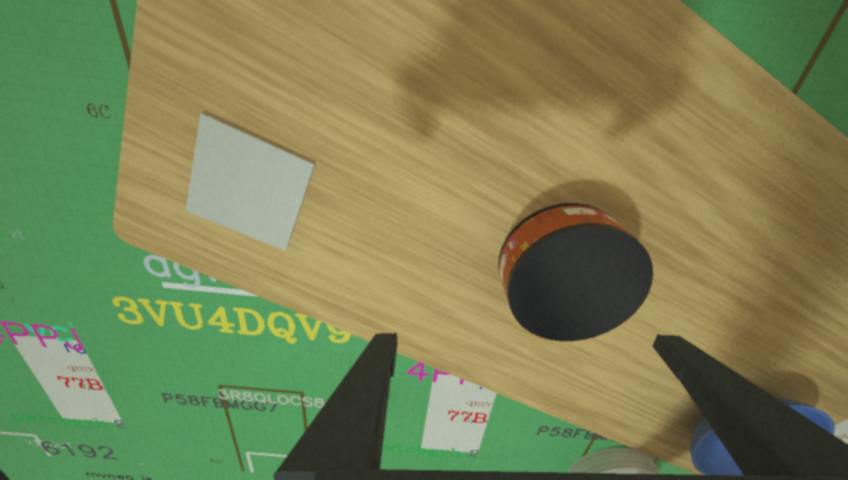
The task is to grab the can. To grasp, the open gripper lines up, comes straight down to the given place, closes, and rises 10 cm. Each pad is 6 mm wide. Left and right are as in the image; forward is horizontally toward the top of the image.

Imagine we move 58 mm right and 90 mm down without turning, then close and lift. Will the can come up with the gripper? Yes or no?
No
